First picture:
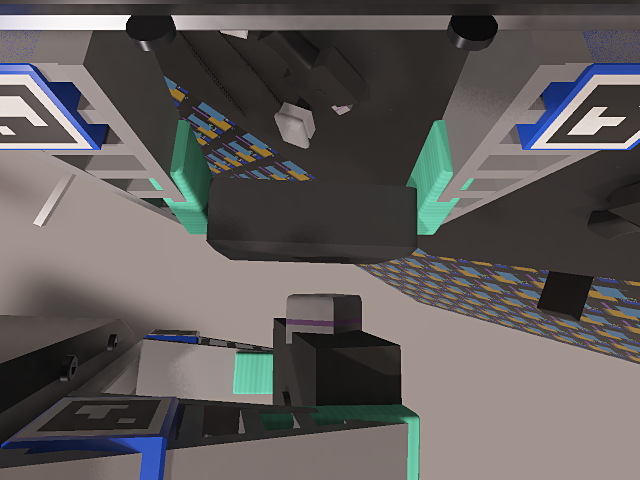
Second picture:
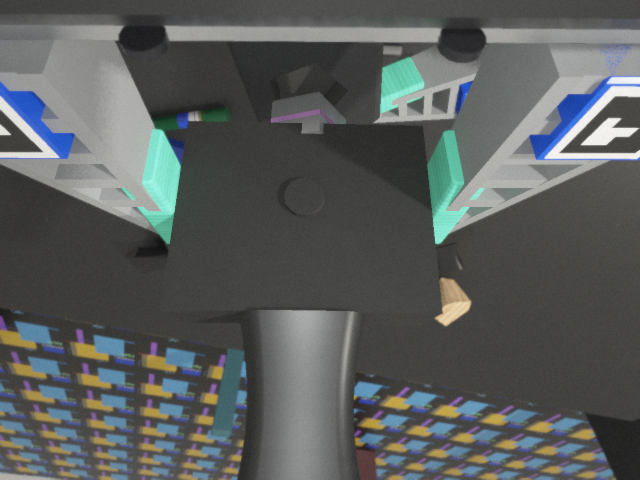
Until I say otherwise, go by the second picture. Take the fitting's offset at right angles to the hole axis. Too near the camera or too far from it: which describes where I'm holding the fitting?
Too near the camera.
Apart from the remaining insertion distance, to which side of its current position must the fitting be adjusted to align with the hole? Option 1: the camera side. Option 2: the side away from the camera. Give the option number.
2
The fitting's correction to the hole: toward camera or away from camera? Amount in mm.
Away from camera, 2 mm.
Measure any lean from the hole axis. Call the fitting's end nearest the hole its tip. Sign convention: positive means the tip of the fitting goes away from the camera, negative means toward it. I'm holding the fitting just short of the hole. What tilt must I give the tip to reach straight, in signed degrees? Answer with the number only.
2
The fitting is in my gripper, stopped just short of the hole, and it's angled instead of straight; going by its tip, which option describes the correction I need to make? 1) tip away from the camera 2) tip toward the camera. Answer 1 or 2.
1
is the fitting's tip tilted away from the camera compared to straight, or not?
no
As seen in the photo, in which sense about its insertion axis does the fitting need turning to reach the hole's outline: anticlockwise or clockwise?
anticlockwise
